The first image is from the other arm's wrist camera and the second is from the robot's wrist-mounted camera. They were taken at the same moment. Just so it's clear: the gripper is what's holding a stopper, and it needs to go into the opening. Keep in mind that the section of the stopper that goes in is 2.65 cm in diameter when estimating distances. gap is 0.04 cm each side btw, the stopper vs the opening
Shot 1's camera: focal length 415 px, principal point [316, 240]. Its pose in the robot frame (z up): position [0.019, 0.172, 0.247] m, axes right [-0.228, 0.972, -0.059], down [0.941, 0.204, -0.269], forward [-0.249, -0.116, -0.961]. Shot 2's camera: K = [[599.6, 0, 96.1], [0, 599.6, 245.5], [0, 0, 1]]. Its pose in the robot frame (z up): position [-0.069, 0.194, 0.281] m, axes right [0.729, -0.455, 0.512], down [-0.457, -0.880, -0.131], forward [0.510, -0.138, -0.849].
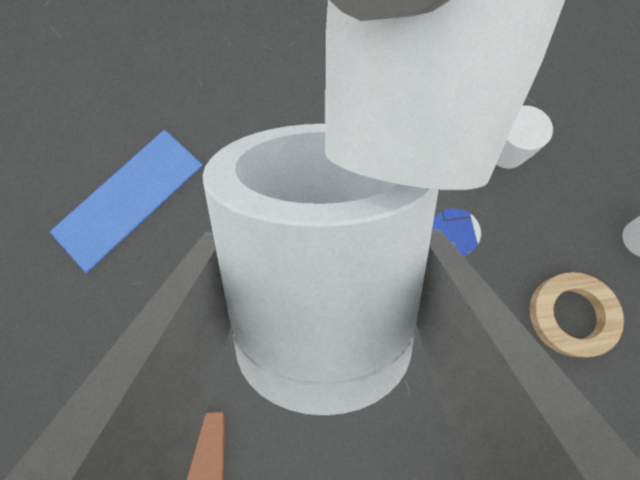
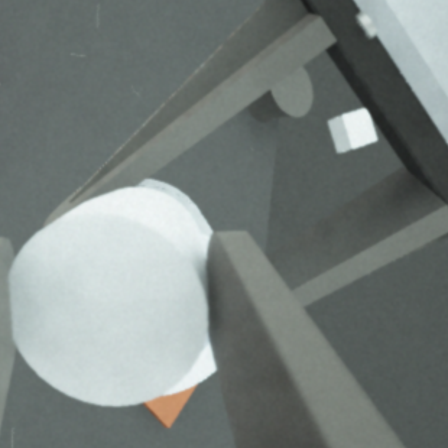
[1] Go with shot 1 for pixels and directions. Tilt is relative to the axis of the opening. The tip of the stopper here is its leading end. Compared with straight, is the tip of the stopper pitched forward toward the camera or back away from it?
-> The tip is pitched forward toward the camera.
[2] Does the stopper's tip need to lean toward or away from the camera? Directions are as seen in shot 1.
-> It needs to lean away from the camera.
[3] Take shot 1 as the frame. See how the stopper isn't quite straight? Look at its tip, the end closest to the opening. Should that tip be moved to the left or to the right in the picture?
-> Right
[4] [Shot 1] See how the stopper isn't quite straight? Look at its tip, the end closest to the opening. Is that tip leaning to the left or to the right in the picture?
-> Left
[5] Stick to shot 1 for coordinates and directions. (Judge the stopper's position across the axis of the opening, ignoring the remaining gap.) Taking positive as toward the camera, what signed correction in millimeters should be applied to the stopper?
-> -5.8 mm
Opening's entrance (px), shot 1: [321, 161]
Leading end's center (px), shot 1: [404, 163]
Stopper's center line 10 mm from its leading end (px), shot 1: [420, 89]
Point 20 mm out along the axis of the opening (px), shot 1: [319, 21]
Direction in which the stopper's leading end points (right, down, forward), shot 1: [-0.12, 0.90, 0.41]
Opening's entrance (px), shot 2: [147, 312]
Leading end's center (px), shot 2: [138, 249]
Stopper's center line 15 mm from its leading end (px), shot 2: [123, 276]
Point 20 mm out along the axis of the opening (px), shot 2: [156, 362]
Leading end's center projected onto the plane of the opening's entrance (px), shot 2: [138, 244]
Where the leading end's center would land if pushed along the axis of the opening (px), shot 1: [403, 180]
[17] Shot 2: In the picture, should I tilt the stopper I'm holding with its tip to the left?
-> Yes
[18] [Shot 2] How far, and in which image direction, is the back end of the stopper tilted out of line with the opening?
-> 12.4° to the left
